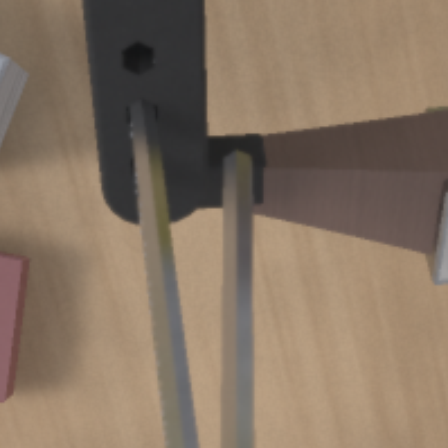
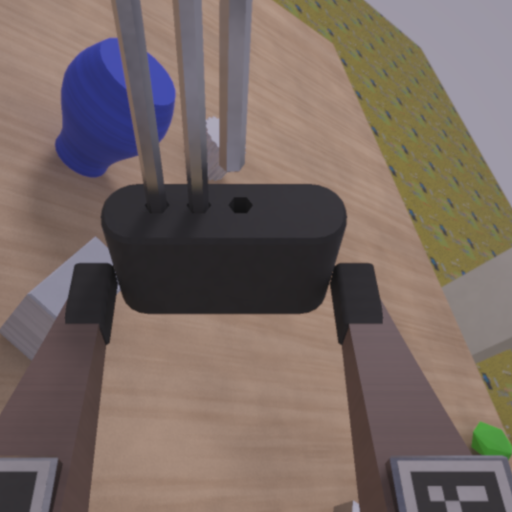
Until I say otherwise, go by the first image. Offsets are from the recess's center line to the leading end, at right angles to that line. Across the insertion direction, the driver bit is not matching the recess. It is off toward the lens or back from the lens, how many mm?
Back from the lens, 3.0 mm.
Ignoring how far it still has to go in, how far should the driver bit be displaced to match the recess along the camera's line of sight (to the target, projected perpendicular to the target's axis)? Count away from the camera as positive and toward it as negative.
-3.0 mm
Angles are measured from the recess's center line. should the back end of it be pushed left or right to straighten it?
right
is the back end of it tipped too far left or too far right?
left
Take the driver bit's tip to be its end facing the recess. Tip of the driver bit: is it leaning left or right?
Right.
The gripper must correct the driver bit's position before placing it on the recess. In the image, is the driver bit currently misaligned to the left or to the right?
To the right
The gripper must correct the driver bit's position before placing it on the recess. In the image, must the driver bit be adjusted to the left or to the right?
To the left
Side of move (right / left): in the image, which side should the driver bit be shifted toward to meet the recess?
Left
